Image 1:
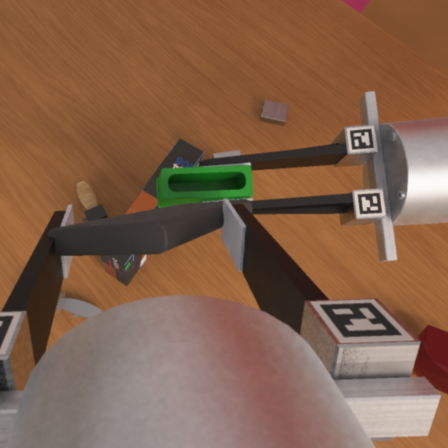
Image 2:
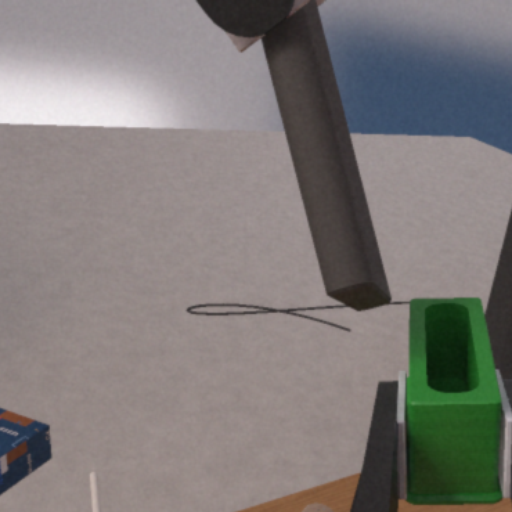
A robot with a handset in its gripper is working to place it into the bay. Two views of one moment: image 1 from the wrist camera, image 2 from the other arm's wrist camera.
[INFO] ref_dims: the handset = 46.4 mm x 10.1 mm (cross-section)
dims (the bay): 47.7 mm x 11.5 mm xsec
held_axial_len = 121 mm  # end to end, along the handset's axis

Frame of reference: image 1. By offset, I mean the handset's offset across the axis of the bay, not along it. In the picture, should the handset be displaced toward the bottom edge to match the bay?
No

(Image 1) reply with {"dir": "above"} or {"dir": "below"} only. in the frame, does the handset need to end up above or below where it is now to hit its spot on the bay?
{"dir": "above"}

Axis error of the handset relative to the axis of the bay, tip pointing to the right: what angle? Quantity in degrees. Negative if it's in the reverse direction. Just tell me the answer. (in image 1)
27

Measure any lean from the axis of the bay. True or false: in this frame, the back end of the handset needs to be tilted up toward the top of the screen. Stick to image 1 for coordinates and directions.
True

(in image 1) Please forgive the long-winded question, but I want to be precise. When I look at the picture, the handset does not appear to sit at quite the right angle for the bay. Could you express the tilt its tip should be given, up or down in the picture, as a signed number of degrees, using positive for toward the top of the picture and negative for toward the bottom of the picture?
-14°

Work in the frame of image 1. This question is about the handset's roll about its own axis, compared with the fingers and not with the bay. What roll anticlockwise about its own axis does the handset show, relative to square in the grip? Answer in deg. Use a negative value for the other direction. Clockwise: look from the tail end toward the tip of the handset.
4
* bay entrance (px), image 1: [207, 181]
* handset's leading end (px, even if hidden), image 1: [211, 210]
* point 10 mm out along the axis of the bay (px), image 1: [209, 177]
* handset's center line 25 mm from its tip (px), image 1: [197, 214]
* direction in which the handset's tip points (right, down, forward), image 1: [0.47, -0.12, 0.87]
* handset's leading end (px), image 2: [363, 300]
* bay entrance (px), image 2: [449, 342]
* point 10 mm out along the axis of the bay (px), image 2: [449, 303]
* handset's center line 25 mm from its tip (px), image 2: [336, 194]
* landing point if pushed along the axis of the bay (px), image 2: [365, 343]
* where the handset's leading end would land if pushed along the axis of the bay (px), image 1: [208, 213]

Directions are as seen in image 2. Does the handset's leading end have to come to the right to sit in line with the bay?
yes

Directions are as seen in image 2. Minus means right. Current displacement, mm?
20.0 mm

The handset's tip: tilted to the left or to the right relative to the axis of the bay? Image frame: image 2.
right
